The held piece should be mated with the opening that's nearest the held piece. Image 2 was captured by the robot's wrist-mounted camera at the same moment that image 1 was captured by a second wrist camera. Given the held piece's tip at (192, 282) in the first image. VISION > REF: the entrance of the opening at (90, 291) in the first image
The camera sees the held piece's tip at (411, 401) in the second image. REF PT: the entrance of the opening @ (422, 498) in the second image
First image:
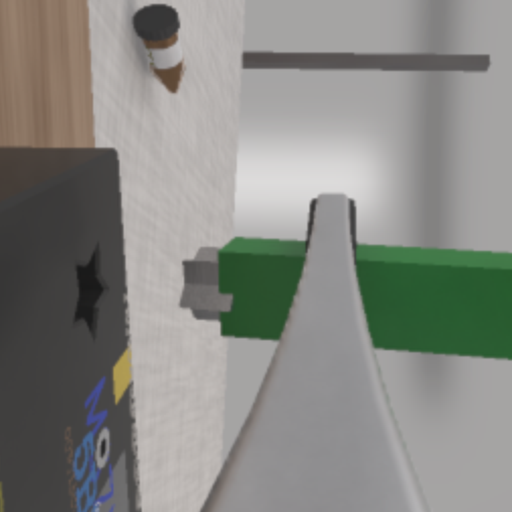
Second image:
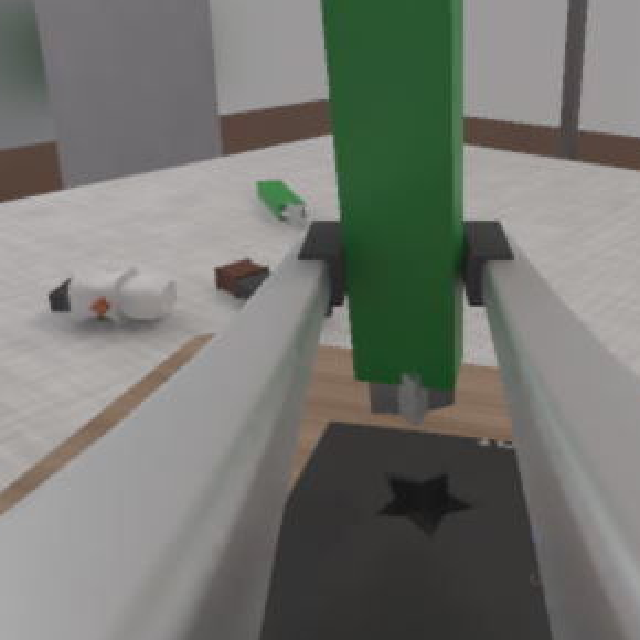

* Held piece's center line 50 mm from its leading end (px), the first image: (427, 299)
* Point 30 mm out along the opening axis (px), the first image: (230, 293)
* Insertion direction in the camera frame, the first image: [-1.00, -0.01, 0.00]
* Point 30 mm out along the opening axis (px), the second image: (424, 363)
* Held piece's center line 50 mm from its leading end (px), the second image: (400, 154)
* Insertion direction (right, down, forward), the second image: [0.00, 0.94, 0.34]
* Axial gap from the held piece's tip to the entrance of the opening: 21.8 mm
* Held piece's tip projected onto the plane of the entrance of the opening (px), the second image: (411, 496)
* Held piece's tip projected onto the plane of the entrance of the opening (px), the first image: (90, 281)
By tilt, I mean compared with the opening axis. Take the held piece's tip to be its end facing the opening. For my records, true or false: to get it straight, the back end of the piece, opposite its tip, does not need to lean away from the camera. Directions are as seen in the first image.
False
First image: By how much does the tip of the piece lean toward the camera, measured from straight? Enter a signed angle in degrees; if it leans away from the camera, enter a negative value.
-9°
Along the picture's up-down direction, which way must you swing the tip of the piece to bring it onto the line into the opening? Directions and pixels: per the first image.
Downward
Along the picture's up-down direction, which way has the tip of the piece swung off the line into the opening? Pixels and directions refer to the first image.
Upward
